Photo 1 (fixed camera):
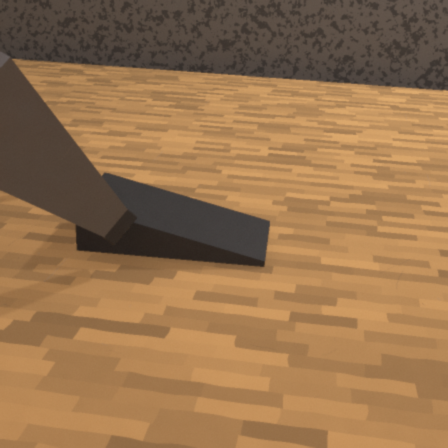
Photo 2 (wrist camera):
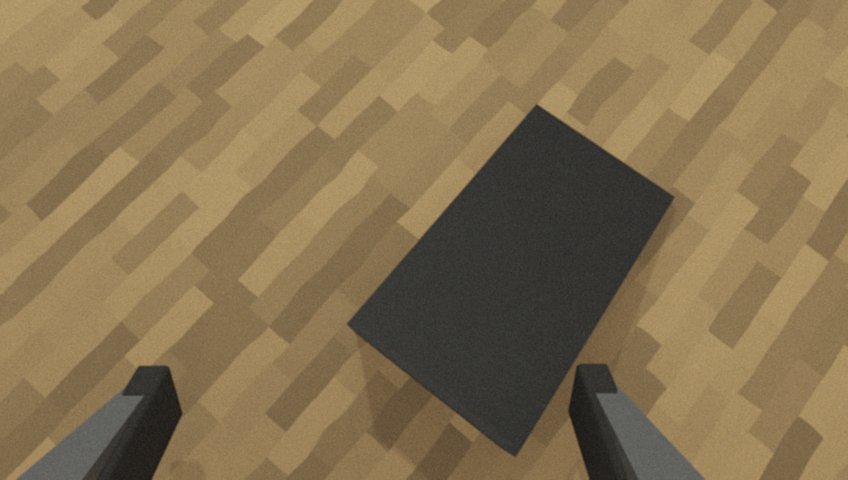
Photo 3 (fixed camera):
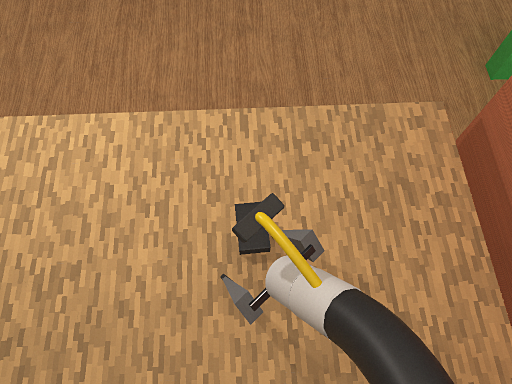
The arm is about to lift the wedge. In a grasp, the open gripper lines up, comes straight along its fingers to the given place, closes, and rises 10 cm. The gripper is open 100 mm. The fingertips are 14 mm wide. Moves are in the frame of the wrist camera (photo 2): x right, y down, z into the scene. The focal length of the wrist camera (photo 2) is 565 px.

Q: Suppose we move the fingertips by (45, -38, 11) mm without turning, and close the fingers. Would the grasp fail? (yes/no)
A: yes

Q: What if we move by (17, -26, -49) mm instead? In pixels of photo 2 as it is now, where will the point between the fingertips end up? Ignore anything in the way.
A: (451, 308)

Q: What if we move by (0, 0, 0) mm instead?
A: (375, 388)
